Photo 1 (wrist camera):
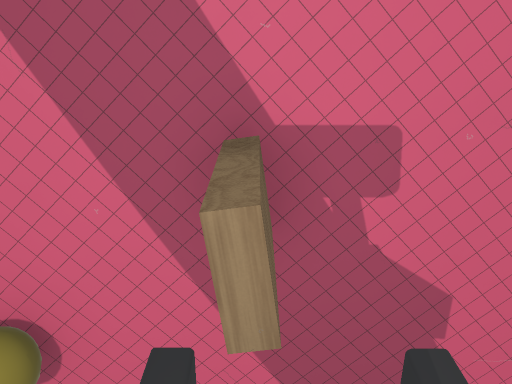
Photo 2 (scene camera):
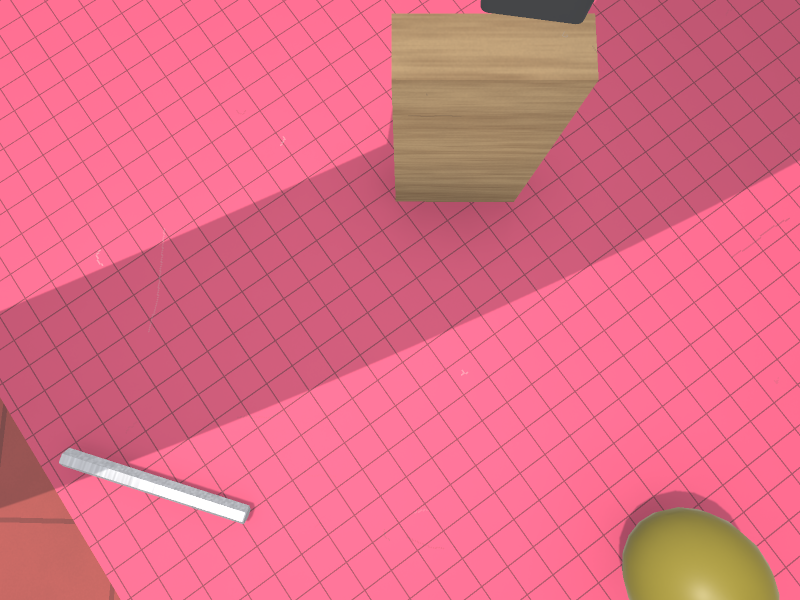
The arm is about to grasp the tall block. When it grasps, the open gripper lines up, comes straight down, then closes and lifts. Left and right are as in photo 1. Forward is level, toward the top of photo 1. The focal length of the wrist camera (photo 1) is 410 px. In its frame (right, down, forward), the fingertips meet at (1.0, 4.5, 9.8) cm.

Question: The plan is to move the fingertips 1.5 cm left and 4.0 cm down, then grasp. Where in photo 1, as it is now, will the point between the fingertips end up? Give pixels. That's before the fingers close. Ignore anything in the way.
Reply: (241, 285)

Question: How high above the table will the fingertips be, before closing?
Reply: 9.4 cm

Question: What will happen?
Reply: It's held firmly, and lifts cleanly.

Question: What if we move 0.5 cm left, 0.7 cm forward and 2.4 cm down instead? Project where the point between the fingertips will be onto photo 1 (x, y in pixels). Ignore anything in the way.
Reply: (274, 294)

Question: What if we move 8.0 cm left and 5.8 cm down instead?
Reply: (71, 257)

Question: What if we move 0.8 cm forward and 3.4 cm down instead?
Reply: (289, 275)
